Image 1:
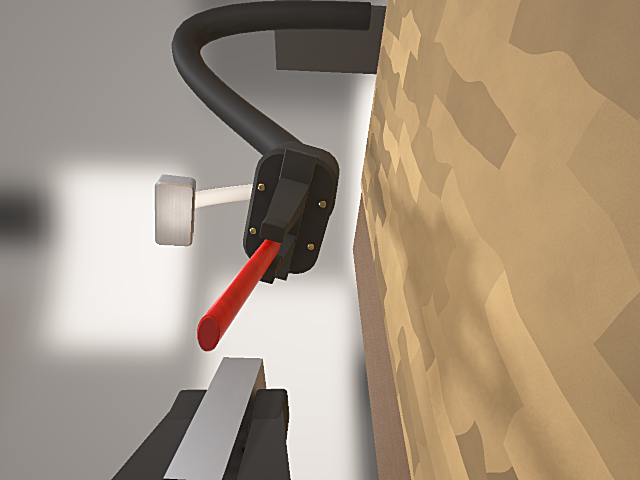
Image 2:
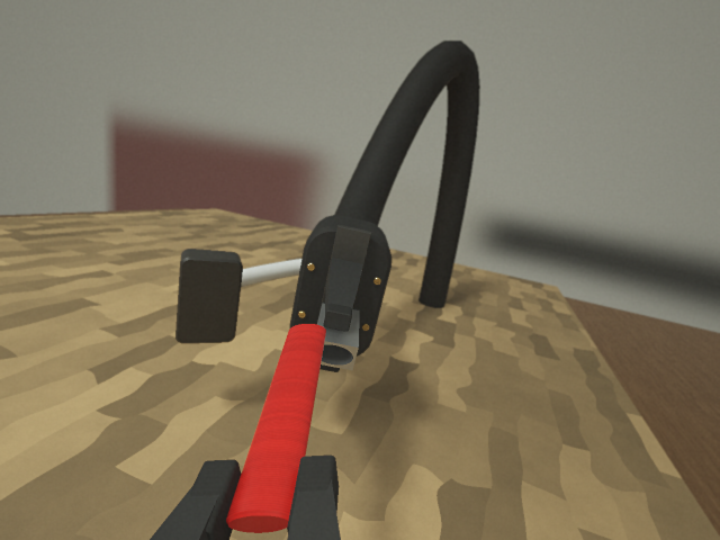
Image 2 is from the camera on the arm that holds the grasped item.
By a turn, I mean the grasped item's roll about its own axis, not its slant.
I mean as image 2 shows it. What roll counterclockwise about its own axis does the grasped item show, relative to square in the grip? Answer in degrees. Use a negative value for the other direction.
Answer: 0
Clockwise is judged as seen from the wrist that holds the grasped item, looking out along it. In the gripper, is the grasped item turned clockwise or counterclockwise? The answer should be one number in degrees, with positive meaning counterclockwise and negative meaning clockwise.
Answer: 0
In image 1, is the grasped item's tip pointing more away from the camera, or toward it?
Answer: Toward
